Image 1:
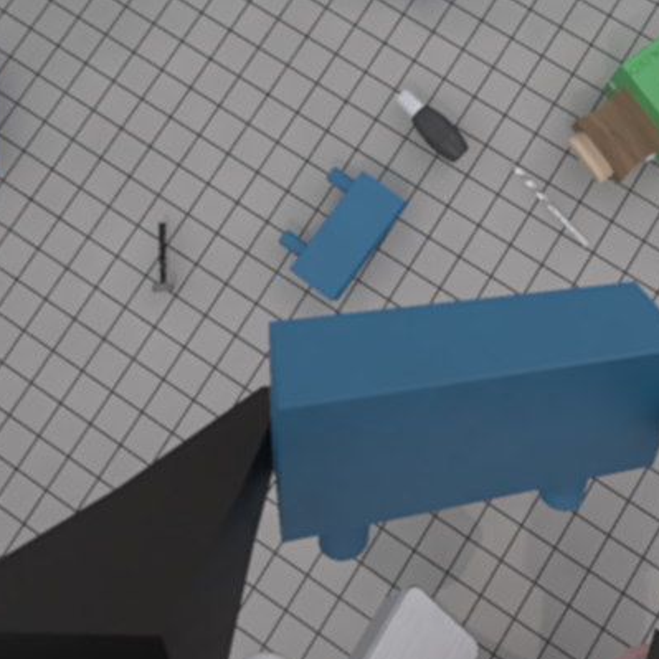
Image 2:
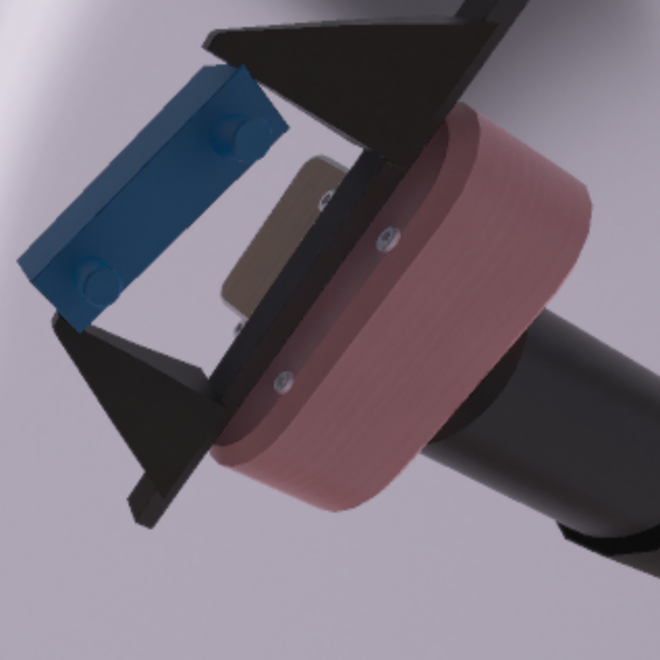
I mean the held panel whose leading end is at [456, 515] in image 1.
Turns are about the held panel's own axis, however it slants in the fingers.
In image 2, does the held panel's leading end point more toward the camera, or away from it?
Toward
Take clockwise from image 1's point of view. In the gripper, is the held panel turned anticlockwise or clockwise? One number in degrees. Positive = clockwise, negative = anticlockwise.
-19
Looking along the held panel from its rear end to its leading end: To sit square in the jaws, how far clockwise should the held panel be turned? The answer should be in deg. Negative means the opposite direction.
19
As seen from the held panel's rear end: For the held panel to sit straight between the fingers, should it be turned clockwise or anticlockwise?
Clockwise
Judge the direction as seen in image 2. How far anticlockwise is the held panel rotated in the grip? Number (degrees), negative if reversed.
-19
